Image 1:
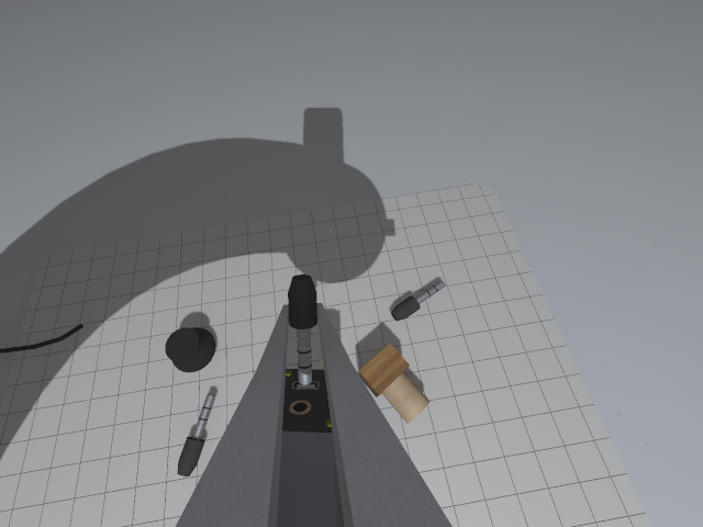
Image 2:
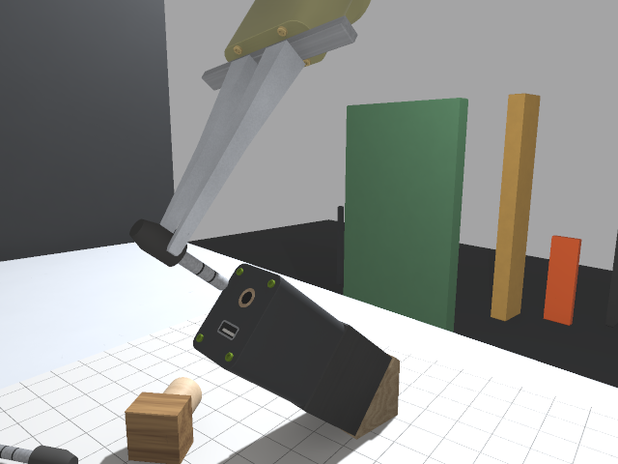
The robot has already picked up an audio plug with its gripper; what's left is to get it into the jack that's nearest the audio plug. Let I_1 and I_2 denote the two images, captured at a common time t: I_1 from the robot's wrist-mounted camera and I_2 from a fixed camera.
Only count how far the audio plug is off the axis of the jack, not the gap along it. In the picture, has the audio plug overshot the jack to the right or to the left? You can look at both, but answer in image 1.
It has overshot to the right.
